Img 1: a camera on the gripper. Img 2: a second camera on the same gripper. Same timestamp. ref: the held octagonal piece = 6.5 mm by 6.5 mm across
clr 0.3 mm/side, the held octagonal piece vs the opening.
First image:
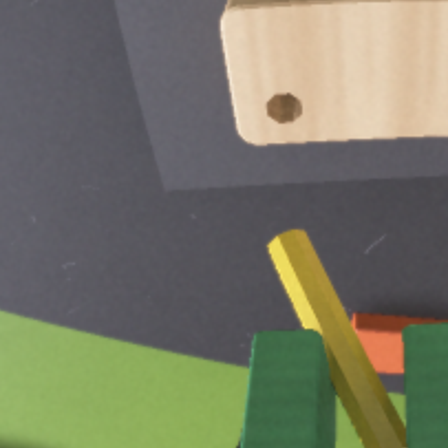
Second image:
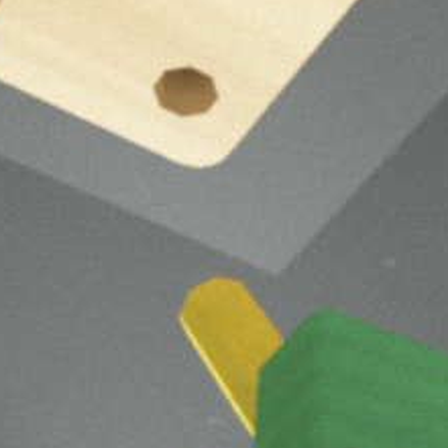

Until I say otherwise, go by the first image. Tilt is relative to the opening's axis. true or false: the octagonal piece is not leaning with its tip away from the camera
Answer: true
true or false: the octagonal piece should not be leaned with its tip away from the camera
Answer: false
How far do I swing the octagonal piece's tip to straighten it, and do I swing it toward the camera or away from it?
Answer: 11°, away from the camera
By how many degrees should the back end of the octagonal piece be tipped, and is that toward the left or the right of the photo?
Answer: 25°, toward the left.
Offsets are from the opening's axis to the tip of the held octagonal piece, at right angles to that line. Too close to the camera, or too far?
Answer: Too far.
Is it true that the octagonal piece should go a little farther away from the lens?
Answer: No
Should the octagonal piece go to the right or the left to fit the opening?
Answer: It should go to the left.
